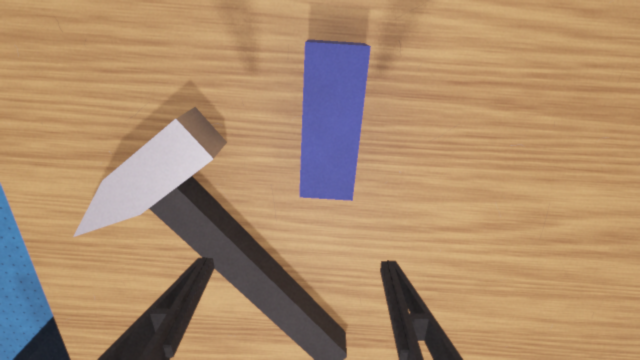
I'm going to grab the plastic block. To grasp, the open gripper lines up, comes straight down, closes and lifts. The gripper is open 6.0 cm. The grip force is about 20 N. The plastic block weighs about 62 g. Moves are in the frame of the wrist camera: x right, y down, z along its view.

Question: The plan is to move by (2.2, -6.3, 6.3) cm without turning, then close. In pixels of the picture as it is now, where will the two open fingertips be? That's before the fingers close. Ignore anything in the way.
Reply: (290, 120) and (399, 121)

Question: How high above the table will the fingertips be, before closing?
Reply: 1.3 cm

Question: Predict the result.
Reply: It's held firmly, and lifts cleanly.
